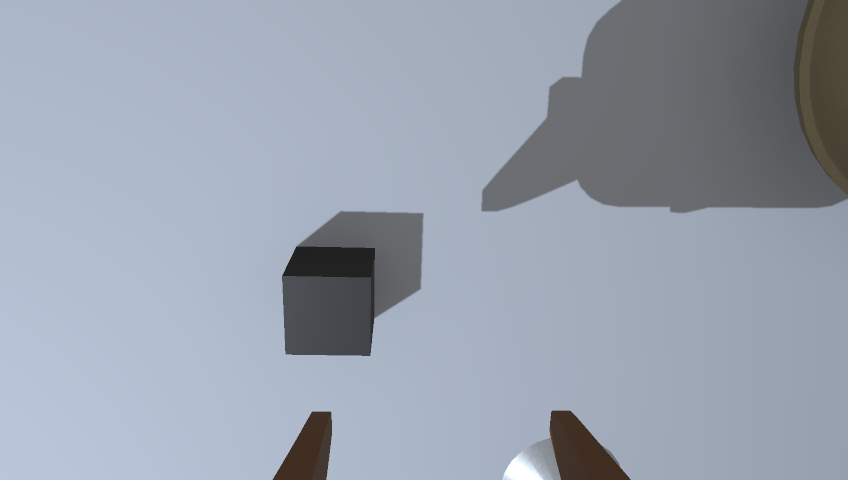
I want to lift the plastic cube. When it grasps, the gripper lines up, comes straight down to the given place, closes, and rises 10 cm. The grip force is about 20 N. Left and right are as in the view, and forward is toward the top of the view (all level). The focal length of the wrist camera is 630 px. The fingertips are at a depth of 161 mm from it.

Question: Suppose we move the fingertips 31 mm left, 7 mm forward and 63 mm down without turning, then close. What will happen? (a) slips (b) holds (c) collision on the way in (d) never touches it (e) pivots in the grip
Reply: b

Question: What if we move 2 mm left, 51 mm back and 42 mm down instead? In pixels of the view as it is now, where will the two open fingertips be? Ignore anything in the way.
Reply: [345, 475] and [508, 474]
